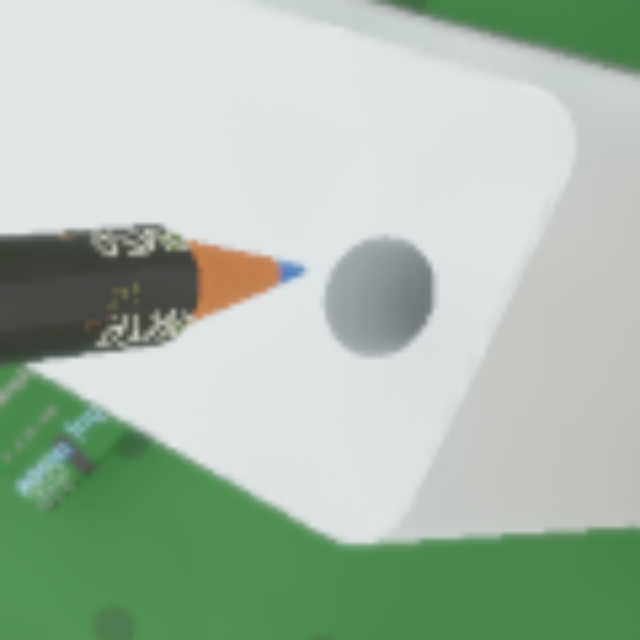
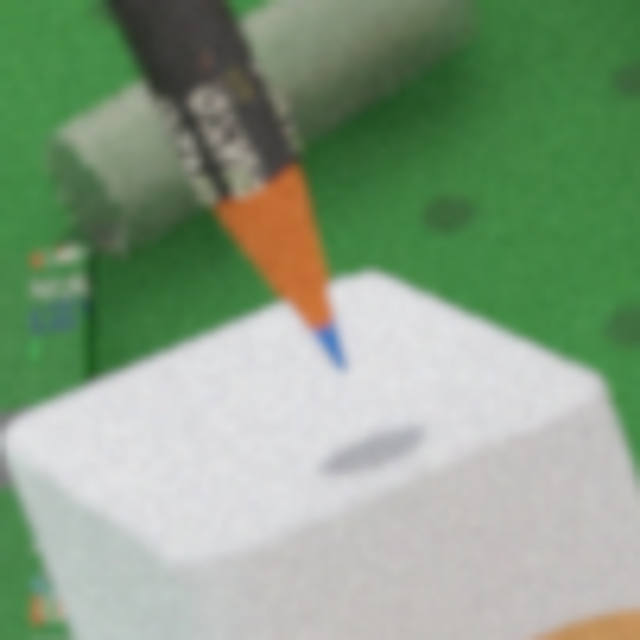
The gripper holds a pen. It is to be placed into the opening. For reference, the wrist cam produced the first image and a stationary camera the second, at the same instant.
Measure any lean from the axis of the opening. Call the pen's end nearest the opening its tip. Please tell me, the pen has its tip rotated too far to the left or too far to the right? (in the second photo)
Too far to the right.
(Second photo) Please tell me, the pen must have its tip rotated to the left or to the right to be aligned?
To the left.
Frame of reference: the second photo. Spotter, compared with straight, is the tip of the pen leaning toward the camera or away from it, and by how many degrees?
Away from the camera, 4°
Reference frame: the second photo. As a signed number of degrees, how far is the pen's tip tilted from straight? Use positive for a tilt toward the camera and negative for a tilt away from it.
-4°
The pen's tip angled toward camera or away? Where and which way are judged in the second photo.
away
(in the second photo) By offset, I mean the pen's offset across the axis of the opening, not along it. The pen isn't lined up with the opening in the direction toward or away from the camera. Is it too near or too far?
Too far
